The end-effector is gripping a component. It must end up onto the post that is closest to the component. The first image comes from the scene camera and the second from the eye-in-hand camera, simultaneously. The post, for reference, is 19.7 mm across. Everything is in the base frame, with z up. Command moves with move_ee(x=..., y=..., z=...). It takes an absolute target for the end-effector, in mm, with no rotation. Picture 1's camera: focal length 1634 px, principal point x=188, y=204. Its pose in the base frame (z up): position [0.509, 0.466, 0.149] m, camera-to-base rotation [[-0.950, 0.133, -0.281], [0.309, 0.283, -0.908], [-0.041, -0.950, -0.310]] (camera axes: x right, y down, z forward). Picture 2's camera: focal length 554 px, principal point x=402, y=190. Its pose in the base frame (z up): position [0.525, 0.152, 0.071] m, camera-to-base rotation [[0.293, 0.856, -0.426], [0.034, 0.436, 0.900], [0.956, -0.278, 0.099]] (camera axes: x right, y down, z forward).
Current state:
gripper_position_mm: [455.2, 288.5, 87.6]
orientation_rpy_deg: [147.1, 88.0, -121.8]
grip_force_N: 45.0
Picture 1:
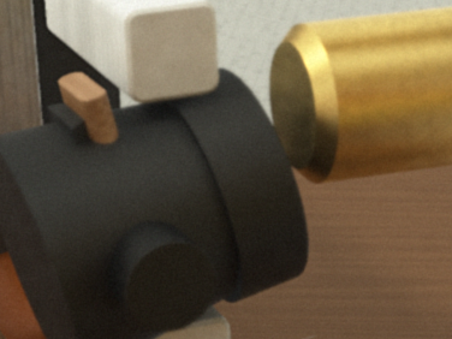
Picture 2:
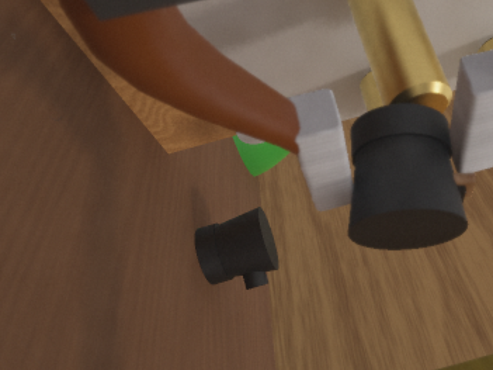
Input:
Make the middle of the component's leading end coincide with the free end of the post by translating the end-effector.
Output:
move_ee(x=450.7, y=289.0, z=95.6)
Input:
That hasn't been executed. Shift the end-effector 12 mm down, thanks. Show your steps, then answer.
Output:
Now at [455.2, 288.5, 87.6]
Move by [0.0, 0.0, -12.0]
x: 455.2 + 0.0 = 455.2
y: 288.5 + 0.0 = 288.5
z: 87.6 - 12.0 = 75.6
So: move_ee(x=455.2, y=288.5, z=75.6)
